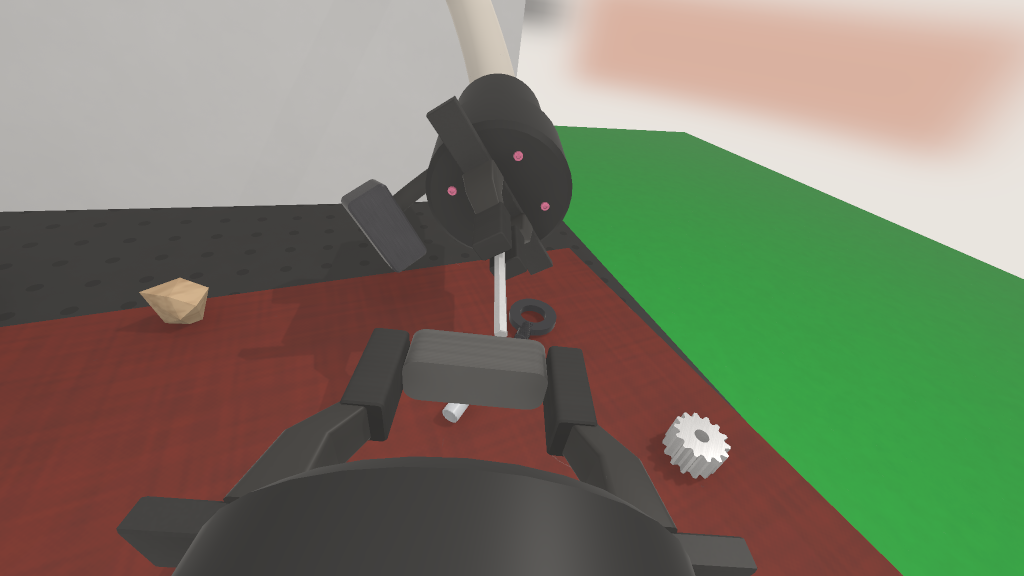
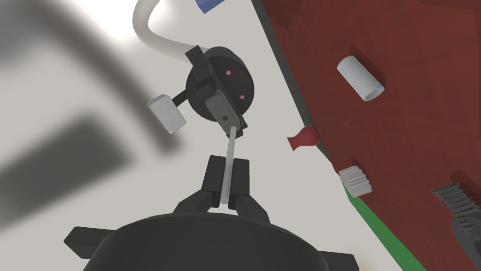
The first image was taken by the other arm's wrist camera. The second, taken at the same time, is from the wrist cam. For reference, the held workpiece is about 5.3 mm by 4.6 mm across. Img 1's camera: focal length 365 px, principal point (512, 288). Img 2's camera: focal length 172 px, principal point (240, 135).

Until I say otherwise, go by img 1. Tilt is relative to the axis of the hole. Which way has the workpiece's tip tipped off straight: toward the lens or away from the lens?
Away from the lens, by 8°.
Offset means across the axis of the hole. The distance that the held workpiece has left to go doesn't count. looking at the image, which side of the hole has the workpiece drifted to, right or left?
right
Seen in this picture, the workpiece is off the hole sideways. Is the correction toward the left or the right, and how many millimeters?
Toward the left, 6 mm
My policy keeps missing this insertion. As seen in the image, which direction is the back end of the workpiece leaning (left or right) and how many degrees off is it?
Left, 3 degrees
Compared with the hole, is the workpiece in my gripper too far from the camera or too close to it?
It's too far from the camera.
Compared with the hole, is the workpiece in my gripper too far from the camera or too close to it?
It's too far from the camera.
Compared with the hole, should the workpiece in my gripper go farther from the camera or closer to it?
It should go closer to the camera.
